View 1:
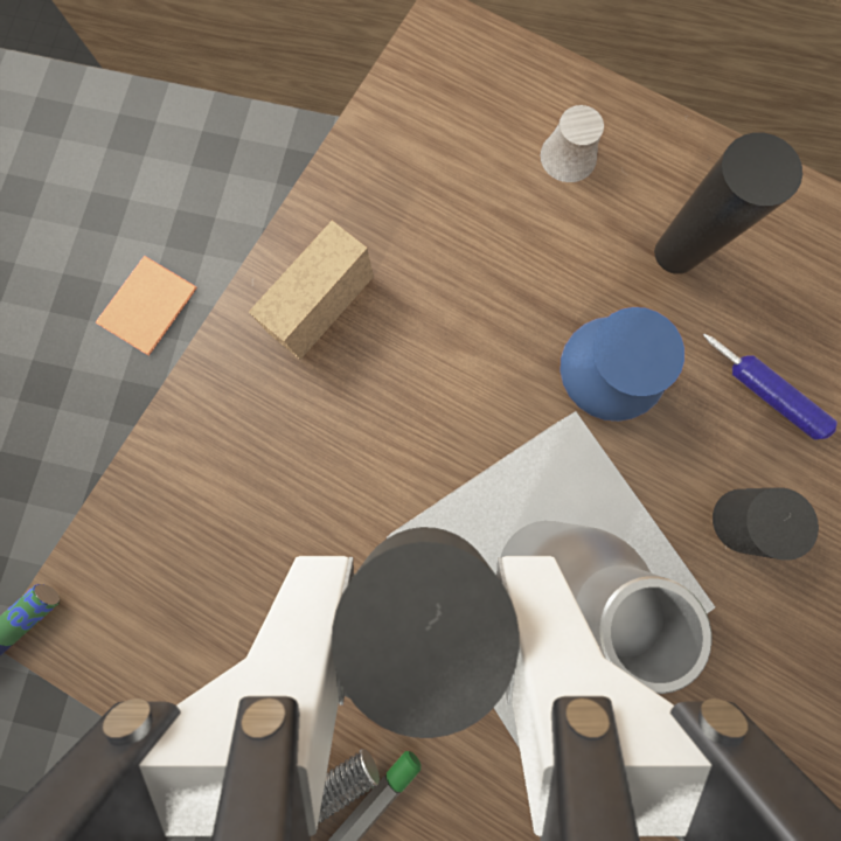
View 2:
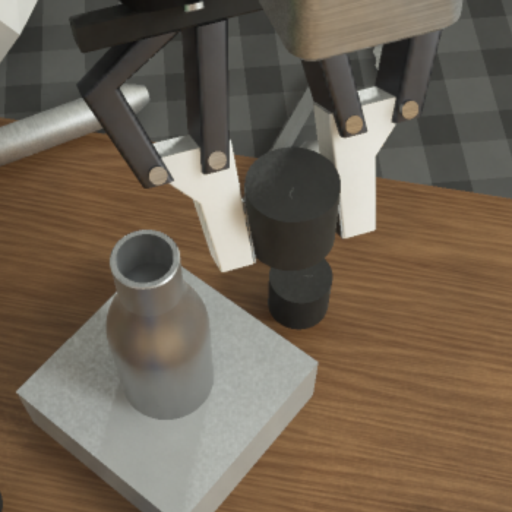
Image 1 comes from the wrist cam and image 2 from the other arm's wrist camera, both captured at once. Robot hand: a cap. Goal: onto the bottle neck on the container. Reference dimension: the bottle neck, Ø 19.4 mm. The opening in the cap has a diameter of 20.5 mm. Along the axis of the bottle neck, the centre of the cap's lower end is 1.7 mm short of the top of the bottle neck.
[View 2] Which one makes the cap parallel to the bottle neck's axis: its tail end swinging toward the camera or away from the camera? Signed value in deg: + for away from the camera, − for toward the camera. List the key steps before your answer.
If it were straight, the cap would be seen about 34° from end-on
It's seen about 37° from end-on
Its tail end leans 37 - 34 = 3° away from the camera, so its leading end points toward the camera
=> -3

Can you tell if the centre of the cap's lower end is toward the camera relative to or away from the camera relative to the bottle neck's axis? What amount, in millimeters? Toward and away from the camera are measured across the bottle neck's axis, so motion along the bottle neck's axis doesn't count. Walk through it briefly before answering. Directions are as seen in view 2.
View 2: leading end at (290, 234), bottle neck at (144, 258)
View 1: leading end at (425, 599), bottle neck at (656, 634)
Let g be the gap along the axis, d the offset away from view 2's camera, and s the offset to the right in view 2
s ≈ 40.1 mm
In view 2 it looks -0.9 mm out along the axis: 0.55 g + 0.83 d - 0.13 s = -0.9
In view 1 it looks 14.4 mm across the axis (down is positive): 0.96 d + 0.27 s = 14.4
Solving: g = 2.2 mm, d = 3.7 mm
=> 3.7 mm away

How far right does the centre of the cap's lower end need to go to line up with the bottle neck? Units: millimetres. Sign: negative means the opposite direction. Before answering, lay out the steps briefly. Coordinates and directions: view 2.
Leading end at (290, 234), bottle neck at (144, 258)
Gap along the axis ≈ 1.7 mm
Pushed straight on, it lands at (289, 238)
Its miss has a component of 146.0 px right
Scale that way ≈ 3.64 px/mm
Offset = 146.0 / 3.64 = 40.1 mm
=> -40.1

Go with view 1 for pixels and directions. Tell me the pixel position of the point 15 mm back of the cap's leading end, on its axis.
(425, 624)

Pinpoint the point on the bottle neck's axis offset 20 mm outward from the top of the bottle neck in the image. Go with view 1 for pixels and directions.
(724, 673)

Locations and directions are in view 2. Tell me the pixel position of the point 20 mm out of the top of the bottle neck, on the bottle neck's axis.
(136, 215)

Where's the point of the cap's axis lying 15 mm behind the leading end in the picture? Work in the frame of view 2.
(291, 199)

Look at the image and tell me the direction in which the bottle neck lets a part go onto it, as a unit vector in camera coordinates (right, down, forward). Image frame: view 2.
[0.02, 0.45, 0.89]

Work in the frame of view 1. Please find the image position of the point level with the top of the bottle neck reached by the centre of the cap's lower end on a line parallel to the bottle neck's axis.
(425, 597)

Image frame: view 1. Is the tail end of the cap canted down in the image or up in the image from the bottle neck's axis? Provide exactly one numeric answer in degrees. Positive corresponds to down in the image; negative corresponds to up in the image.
2

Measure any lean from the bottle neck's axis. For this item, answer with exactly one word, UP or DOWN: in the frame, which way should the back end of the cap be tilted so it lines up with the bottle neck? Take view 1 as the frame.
UP

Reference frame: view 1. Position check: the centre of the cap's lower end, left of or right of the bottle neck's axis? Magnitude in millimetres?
39.9 mm left

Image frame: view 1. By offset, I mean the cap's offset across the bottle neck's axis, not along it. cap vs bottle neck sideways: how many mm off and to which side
39.9 mm, left
